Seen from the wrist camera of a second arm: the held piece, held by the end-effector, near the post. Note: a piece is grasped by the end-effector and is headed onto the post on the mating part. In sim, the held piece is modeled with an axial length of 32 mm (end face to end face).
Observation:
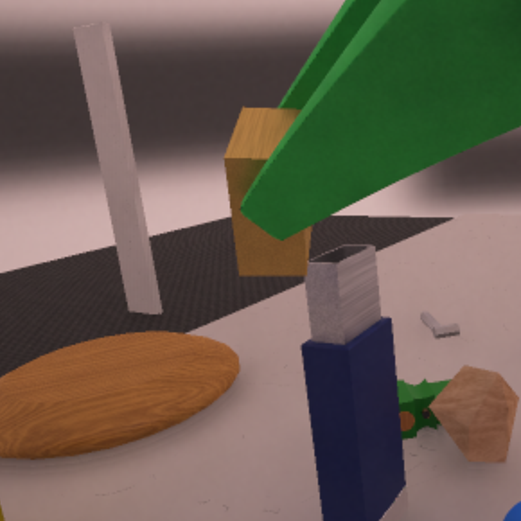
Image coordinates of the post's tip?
[340, 253]
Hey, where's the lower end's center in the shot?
[278, 244]
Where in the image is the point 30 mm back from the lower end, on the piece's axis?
[270, 138]
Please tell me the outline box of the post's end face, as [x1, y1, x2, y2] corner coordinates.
[302, 244, 375, 264]
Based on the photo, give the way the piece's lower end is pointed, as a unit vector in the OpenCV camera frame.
[-0.07, 0.80, 0.60]
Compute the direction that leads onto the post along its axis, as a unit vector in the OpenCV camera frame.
[0.07, 0.96, 0.25]
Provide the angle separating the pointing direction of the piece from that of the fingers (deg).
43°
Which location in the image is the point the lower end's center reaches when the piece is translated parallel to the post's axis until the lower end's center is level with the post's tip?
[281, 268]
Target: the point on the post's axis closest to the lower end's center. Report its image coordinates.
[337, 231]
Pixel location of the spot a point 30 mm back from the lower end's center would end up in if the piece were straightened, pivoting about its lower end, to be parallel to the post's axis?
[263, 127]
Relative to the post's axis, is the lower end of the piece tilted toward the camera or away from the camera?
Away
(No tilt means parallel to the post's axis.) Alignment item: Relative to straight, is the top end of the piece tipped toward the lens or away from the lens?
The top end is tipped 23° toward the lens.
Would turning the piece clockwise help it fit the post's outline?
Yes.
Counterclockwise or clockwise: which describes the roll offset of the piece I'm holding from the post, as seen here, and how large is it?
Counterclockwise, 28°.
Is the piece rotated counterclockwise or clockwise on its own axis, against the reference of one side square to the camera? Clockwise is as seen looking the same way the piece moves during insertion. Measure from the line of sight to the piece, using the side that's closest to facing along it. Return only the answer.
Clockwise
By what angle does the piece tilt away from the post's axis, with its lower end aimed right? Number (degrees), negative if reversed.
-3
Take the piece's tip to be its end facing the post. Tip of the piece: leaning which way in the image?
Left
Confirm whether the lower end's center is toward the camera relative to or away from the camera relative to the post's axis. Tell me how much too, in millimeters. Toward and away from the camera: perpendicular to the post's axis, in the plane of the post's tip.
Hard to tell from this view: probably between 13.0 mm toward and 2.0 mm toward. A closer look or another angle would help.
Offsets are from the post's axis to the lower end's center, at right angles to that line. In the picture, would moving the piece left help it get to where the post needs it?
No
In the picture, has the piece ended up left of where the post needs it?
Yes
